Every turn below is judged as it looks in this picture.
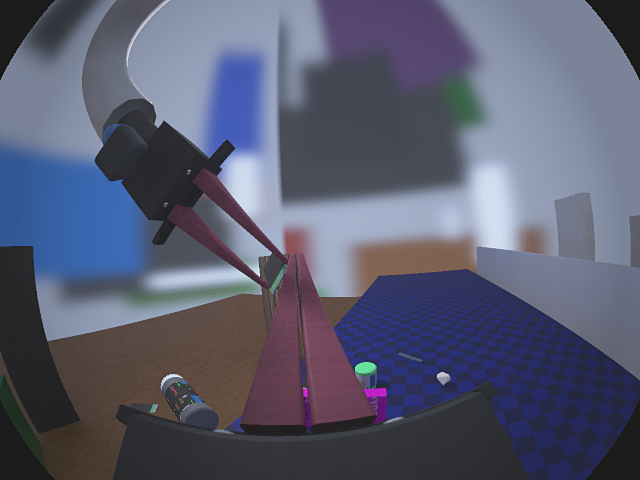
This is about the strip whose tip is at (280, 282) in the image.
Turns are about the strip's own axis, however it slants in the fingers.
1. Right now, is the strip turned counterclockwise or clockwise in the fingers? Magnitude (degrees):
Counterclockwise, 9.9°
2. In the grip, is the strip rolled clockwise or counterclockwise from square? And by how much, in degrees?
Counterclockwise, 9.9°
